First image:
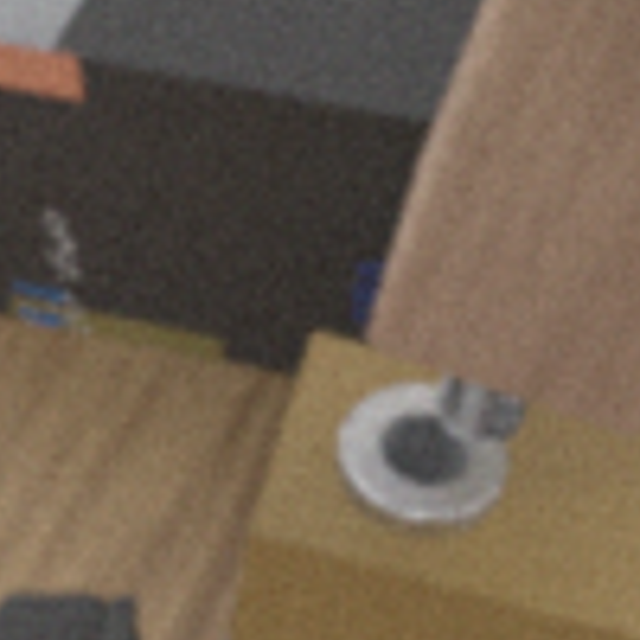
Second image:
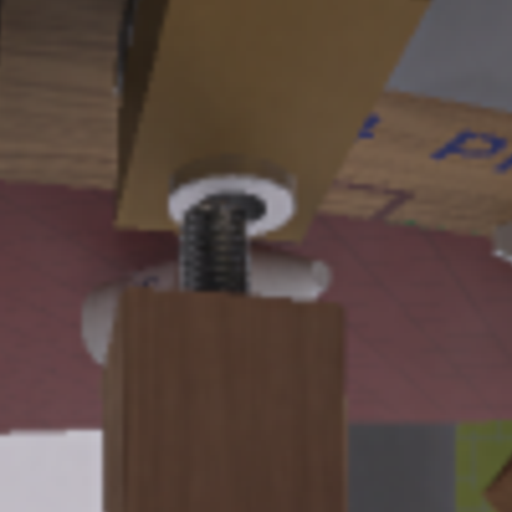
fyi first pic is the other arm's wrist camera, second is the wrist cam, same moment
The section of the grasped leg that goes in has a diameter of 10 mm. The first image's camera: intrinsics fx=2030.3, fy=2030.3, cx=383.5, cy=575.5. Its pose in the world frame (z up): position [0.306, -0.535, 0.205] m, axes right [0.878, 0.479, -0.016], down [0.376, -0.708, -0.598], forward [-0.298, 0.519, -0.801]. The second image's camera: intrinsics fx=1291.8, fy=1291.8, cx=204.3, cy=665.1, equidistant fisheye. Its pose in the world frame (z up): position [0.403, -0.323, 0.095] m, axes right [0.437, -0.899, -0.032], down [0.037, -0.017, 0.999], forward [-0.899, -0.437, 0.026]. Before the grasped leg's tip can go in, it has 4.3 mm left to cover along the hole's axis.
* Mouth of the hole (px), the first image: x=425, y=448
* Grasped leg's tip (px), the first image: x=477, y=411
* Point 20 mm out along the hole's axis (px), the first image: x=459, y=330
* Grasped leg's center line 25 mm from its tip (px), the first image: x=544, y=262
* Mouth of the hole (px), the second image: x=231, y=208
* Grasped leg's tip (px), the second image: x=214, y=218
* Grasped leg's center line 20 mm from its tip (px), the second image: x=216, y=339
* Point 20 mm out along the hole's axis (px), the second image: x=232, y=330
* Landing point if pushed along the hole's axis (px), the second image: x=214, y=192
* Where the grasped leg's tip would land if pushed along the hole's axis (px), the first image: x=470, y=435
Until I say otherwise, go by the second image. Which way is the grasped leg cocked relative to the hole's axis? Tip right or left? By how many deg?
0.9 deg left
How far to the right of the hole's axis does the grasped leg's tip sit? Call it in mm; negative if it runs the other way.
-3
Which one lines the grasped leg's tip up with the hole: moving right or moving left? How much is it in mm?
3 mm right
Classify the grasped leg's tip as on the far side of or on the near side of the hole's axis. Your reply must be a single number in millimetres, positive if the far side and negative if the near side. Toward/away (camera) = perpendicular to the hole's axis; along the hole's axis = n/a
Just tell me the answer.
-5
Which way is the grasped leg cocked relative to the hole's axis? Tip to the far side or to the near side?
Far side
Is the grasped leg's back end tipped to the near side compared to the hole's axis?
Yes
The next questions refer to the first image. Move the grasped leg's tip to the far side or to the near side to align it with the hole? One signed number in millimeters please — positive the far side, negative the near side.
-4
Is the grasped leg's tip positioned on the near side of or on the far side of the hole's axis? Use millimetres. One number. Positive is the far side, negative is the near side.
4
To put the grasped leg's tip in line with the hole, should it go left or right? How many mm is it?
4 mm left
